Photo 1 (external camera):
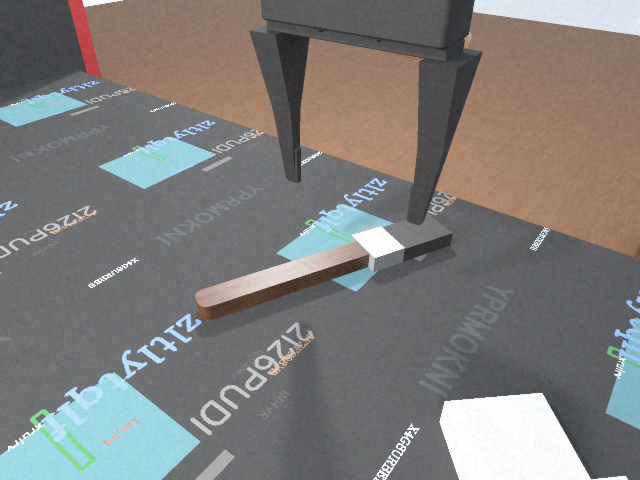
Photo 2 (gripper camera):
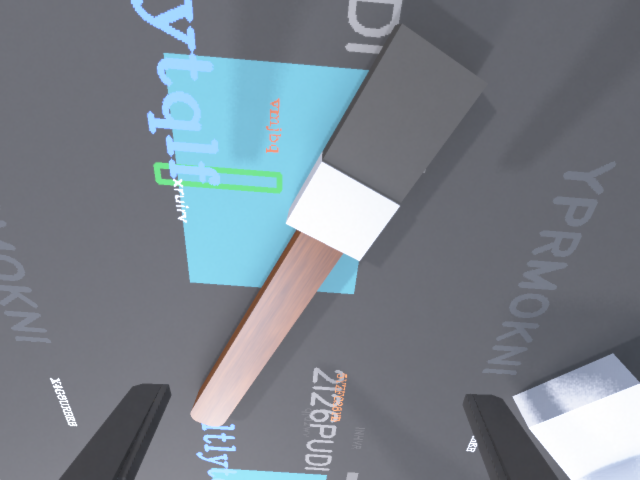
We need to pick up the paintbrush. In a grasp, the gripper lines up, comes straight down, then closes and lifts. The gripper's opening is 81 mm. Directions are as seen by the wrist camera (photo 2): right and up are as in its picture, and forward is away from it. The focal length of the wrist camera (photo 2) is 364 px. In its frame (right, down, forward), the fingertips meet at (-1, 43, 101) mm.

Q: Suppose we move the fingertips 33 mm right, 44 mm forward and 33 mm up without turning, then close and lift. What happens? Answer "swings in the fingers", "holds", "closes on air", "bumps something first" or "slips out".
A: bumps something first

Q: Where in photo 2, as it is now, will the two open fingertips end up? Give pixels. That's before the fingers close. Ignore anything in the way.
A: (298, 260) and (502, 266)

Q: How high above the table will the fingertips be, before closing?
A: 7 mm

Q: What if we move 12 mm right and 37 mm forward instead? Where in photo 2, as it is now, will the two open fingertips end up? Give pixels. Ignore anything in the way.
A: (242, 349) and (456, 355)

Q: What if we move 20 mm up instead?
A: (170, 317) and (463, 326)
